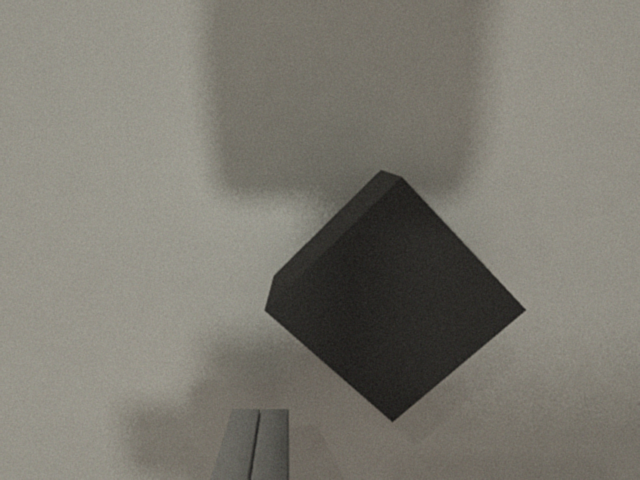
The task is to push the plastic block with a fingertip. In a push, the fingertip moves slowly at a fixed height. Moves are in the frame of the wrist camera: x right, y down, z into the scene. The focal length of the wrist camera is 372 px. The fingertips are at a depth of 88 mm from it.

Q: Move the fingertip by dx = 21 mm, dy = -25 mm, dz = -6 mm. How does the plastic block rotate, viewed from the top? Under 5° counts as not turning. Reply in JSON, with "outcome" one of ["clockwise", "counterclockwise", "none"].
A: {"outcome": "none"}
